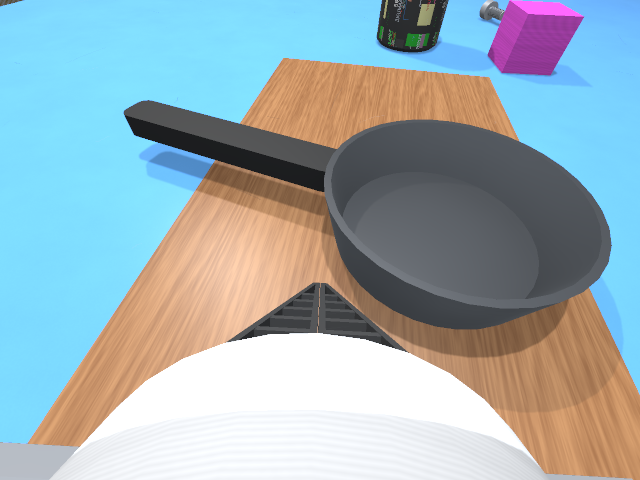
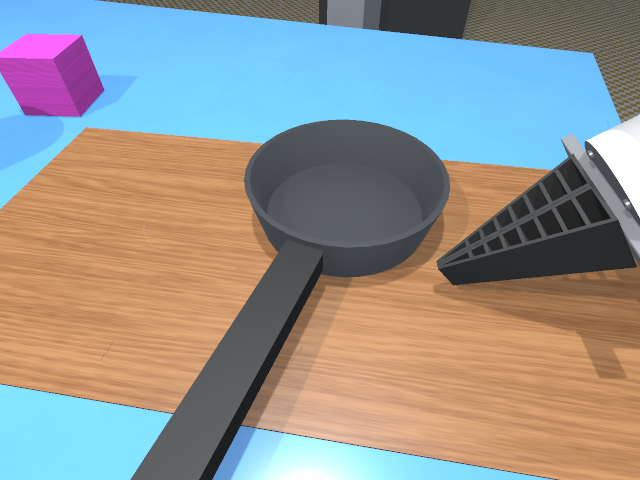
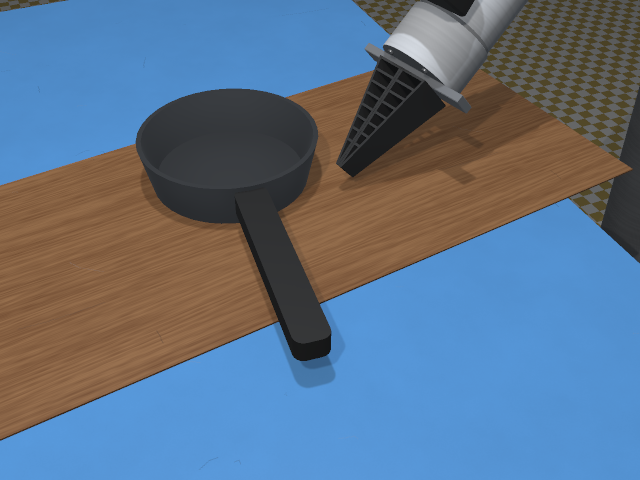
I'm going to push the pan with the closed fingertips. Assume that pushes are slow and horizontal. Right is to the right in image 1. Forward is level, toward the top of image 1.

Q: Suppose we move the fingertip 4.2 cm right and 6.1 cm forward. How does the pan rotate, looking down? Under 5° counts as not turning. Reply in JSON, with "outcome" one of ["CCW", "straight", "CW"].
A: {"outcome": "CW"}
